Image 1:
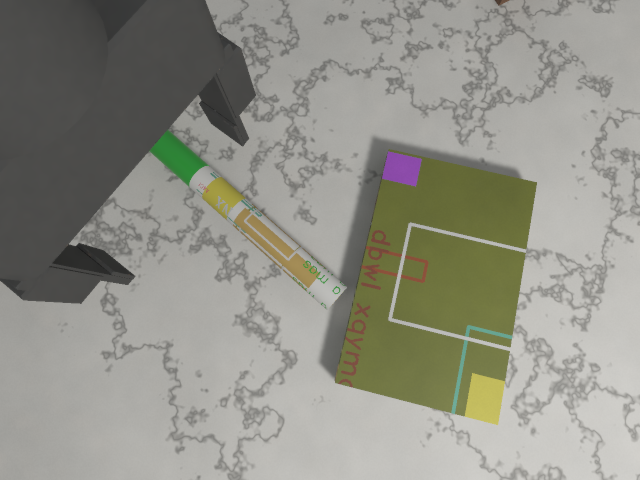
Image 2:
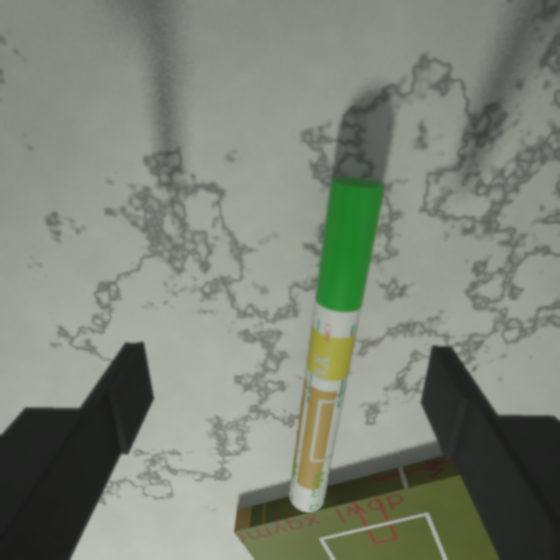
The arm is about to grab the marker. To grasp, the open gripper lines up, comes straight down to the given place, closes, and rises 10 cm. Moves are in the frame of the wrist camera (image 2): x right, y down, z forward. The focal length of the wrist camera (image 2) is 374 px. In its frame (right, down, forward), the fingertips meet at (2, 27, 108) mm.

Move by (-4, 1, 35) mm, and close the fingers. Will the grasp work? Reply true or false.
true

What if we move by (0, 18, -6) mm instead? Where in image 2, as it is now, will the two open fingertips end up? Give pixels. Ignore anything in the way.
(143, 441) and (433, 446)

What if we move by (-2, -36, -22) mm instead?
(108, 235) and (453, 237)

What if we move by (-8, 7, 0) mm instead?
(122, 393) and (397, 397)

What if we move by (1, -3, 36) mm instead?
(184, 340) and (390, 343)

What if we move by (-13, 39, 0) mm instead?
(105, 504) and (379, 510)

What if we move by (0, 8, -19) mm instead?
(121, 423) and (454, 428)
